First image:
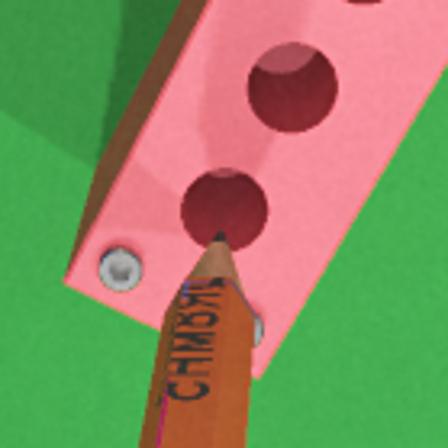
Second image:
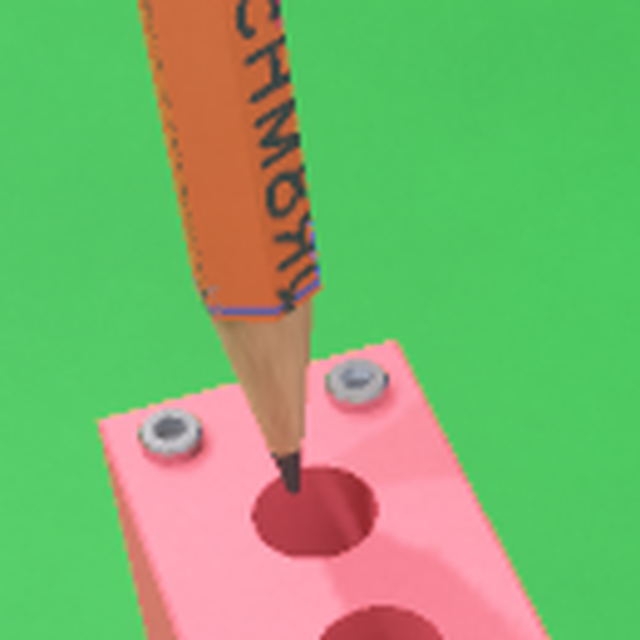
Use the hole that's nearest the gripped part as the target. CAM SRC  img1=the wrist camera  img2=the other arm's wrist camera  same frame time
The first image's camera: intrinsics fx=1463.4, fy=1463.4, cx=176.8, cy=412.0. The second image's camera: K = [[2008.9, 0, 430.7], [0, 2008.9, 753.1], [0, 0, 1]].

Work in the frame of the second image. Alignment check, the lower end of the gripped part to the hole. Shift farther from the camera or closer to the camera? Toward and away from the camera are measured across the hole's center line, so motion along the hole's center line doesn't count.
Closer
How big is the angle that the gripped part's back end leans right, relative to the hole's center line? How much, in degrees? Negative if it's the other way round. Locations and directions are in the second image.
-2
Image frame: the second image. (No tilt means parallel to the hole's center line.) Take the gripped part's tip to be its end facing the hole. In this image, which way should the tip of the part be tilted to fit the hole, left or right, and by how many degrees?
Left, 2 degrees
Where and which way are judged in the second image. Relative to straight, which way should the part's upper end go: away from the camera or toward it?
Its upper end should go toward the camera.
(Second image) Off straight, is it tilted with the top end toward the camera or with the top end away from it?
Top away
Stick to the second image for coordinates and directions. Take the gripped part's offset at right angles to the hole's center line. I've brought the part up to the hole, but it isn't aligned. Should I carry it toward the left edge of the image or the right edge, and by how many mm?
The right edge, 1.6 mm
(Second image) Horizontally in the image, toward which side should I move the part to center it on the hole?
The right.
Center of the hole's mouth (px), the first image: [224, 211]
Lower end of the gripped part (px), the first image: [220, 234]
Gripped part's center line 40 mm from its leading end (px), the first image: [197, 407]
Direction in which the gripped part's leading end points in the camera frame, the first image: [0.08, -0.53, 0.84]
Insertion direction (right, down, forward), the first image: [0.03, -0.42, 0.91]
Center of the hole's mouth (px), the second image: [315, 512]
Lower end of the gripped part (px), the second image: [293, 490]
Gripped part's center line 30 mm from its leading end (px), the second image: [238, 176]
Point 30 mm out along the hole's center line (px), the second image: [283, 229]
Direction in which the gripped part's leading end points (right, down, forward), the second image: [0.09, 0.69, 0.72]
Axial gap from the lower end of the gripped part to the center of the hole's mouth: 0.2 mm
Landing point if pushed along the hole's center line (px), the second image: [293, 492]
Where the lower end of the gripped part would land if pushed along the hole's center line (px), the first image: [220, 234]
